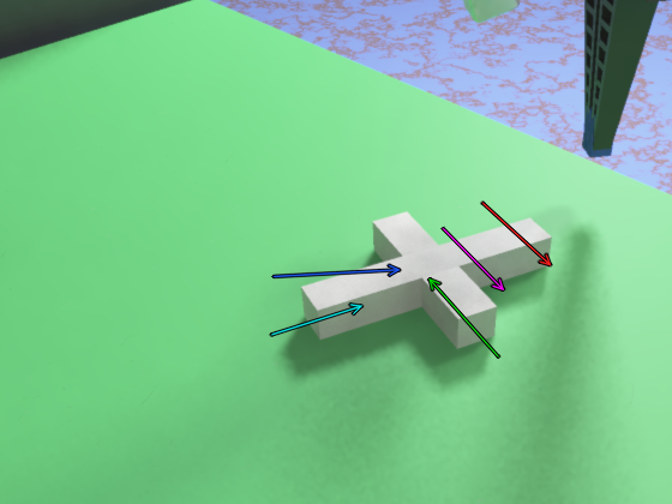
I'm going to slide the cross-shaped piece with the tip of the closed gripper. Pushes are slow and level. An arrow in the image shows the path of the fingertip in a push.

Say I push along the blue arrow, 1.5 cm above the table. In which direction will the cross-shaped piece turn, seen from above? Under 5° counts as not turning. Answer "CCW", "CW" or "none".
CCW
